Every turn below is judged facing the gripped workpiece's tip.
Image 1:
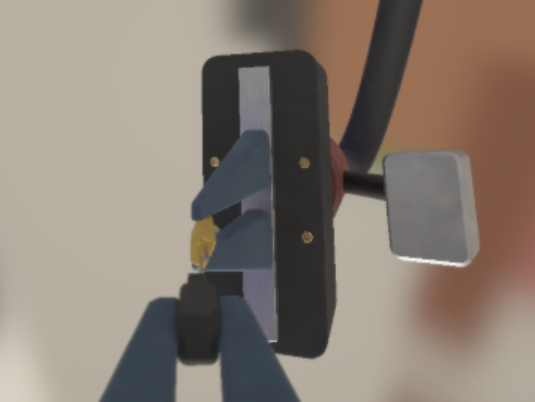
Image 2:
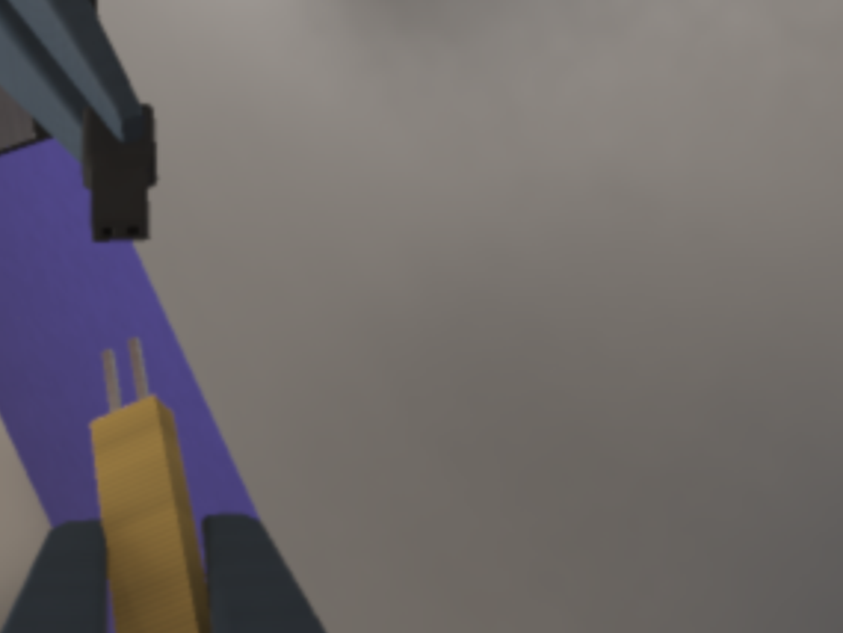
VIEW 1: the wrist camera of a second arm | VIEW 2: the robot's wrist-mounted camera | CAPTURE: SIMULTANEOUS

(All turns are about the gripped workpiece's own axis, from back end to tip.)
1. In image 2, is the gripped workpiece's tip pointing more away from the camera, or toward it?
away
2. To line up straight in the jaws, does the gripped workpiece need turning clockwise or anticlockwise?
anticlockwise
